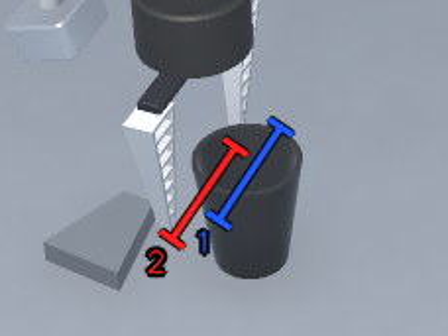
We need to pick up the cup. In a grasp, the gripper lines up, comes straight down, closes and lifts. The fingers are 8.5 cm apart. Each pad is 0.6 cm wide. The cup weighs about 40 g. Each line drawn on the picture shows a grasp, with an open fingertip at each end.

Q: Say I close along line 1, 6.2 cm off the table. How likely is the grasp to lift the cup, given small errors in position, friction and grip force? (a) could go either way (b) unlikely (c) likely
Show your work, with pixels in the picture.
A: Open fingertips: (218, 220) and (280, 127)
Way in: clear.
The fingers overlap it by 1.0 cm from their tips.
Width at the pads: 6.0 cm
Once gripped, the pads press on it head-on.
Weight: about 40 g
Center of mass: (249, 209), 0.5 cm horizontally from the middle of where it's gripped
The pads can hold that.
Answer: c
